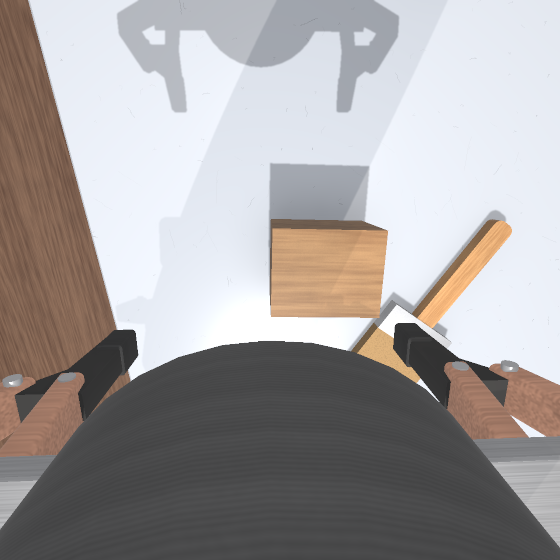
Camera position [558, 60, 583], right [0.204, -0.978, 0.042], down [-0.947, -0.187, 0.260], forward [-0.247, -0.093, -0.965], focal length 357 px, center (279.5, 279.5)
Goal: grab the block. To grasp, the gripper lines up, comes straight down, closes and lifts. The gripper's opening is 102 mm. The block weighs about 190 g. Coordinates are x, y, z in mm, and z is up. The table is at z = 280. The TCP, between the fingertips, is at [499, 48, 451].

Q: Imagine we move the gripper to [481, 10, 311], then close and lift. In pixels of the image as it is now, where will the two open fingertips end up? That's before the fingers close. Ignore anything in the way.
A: [243, 295] and [370, 293]

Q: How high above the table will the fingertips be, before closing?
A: 31 mm

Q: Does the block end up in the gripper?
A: Yes.
